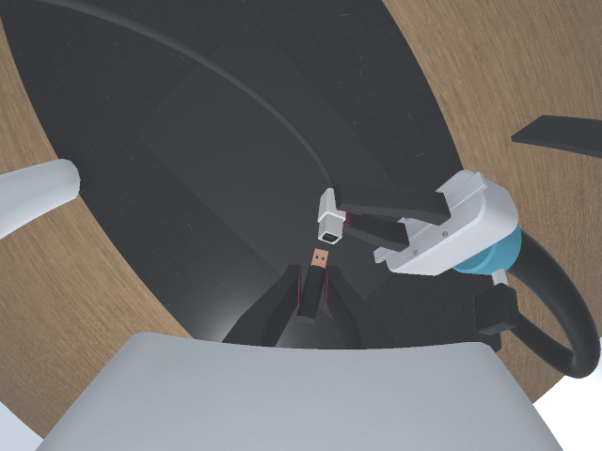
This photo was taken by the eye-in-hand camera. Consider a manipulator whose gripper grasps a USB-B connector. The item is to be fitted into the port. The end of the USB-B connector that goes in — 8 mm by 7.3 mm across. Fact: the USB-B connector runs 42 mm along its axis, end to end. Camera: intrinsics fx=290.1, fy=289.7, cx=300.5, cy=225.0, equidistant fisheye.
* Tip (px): [321, 252]
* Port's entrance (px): [329, 237]
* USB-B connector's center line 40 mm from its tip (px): [306, 315]
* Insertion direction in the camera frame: [0.14, -0.82, 0.56]
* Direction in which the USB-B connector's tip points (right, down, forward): [0.23, -0.79, 0.56]
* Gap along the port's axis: 10.6 mm
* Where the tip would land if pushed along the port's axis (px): [323, 237]

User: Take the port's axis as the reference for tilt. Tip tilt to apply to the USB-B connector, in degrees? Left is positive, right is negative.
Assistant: +5°

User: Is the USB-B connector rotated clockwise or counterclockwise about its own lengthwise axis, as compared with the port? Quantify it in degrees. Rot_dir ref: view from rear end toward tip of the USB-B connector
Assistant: Can't tell exactly from this view: somewhere between 1° clockwise and 33° counterclockwise. A closer look or another angle would help.
